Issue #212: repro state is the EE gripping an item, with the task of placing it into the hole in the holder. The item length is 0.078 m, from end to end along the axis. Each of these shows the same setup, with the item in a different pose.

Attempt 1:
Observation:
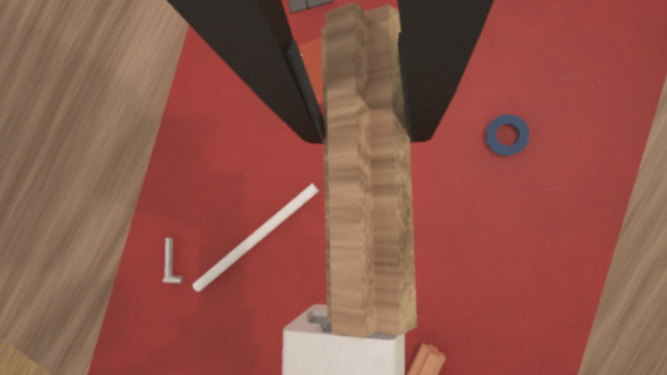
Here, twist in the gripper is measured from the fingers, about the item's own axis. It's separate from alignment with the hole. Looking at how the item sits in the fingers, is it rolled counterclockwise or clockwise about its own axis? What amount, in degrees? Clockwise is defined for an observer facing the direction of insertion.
clockwise, 23 deg

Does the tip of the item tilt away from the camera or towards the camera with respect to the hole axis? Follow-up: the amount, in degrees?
towards, 1 deg

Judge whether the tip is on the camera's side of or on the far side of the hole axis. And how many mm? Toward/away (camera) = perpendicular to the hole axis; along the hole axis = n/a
camera's side, 6 mm

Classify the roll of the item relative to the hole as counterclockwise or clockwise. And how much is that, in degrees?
clockwise, 23 deg

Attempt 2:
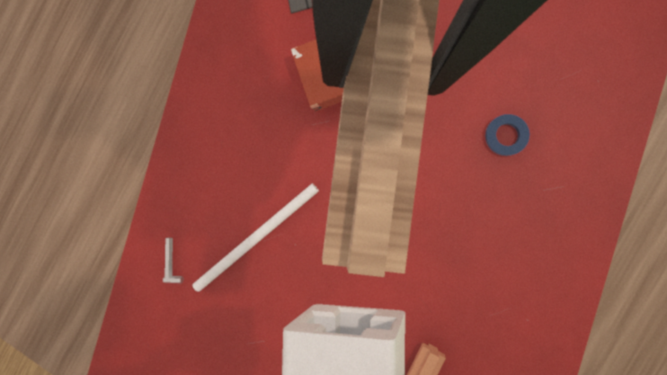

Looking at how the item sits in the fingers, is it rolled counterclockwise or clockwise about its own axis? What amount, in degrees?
clockwise, 12 deg

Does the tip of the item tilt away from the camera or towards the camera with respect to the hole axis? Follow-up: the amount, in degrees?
away, 4 deg

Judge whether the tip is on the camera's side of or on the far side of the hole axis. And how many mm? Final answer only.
camera's side, 2 mm

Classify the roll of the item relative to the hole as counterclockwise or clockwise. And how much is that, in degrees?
counterclockwise, 17 deg

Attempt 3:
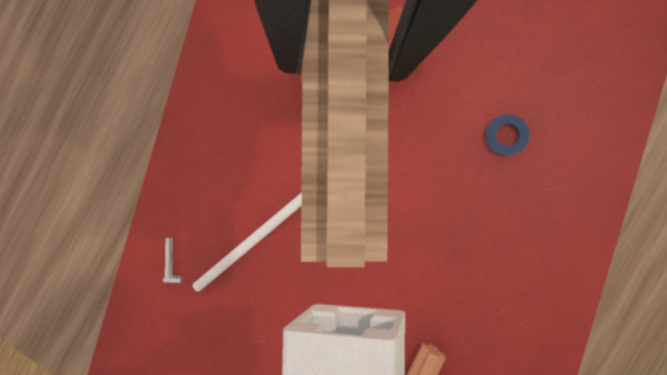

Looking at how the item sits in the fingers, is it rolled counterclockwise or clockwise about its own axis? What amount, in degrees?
clockwise, 8 deg

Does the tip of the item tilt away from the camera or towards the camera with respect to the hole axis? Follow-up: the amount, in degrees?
away, 4 deg

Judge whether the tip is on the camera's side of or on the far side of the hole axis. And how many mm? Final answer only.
camera's side, 6 mm

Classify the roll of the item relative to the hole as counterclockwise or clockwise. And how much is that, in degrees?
counterclockwise, 17 deg

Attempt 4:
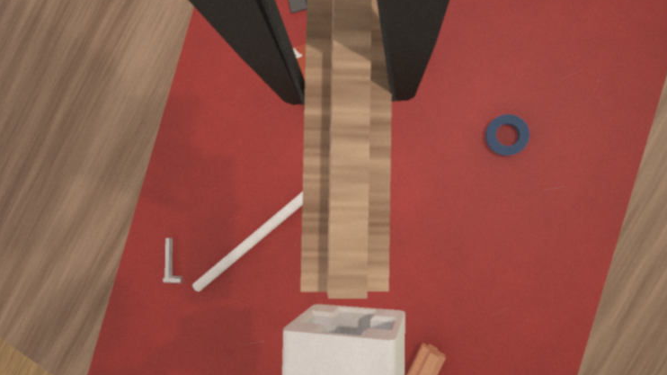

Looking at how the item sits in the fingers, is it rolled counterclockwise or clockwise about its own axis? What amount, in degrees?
counterclockwise, 19 deg

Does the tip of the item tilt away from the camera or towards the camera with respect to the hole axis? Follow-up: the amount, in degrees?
away, 2 deg

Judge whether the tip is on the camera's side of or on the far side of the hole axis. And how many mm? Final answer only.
camera's side, 8 mm

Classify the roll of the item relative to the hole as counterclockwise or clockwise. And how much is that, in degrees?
counterclockwise, 19 deg

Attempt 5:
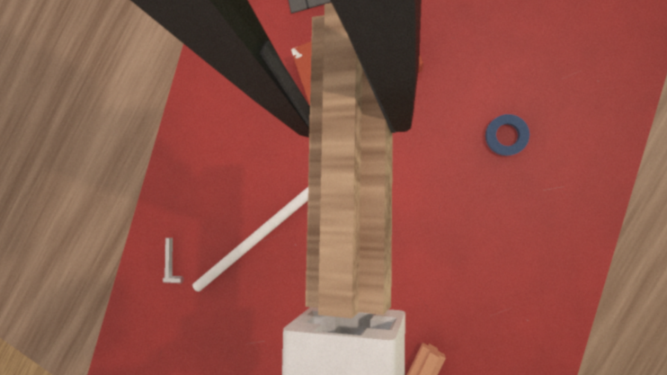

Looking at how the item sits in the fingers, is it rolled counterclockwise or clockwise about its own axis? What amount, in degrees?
counterclockwise, 6 deg

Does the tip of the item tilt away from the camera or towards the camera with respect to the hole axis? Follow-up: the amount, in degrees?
0 deg

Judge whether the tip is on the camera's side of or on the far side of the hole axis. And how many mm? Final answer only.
camera's side, 1 mm

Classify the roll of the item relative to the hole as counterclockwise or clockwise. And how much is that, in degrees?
clockwise, 6 deg

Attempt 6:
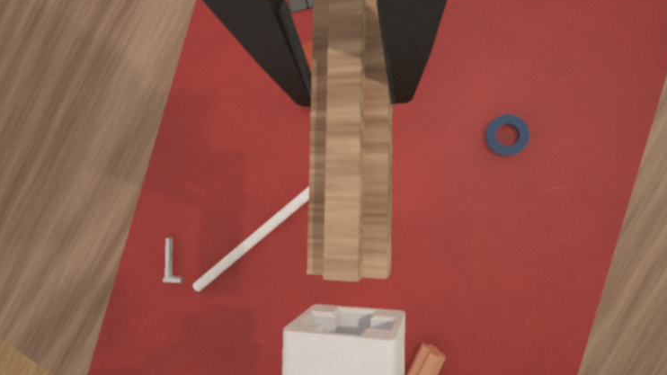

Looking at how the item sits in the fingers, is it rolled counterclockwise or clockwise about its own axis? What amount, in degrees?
0 deg

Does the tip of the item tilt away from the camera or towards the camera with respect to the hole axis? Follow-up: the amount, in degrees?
0 deg

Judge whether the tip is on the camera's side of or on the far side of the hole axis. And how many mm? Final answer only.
0 mm

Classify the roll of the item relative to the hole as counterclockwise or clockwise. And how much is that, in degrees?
0 deg

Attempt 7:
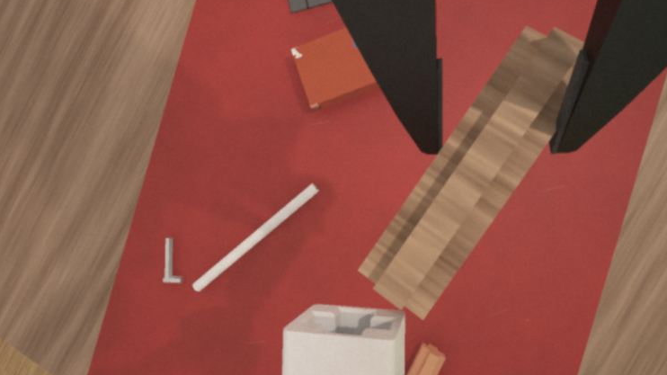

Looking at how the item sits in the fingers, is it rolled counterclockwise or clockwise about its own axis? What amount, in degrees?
0 deg

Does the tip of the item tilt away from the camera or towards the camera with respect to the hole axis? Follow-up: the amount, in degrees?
away, 5 deg

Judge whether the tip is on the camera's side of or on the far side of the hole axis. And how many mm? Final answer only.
far side, 4 mm

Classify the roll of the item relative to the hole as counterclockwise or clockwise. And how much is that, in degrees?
0 deg

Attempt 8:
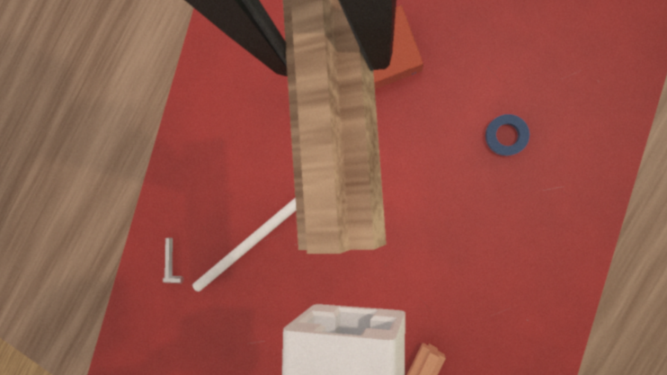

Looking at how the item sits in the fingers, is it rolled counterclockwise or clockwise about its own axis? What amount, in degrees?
clockwise, 1 deg

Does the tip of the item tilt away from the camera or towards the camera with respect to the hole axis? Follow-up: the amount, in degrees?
away, 1 deg

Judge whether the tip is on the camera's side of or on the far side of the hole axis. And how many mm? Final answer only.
camera's side, 4 mm

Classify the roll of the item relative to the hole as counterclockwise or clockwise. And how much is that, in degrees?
clockwise, 12 deg
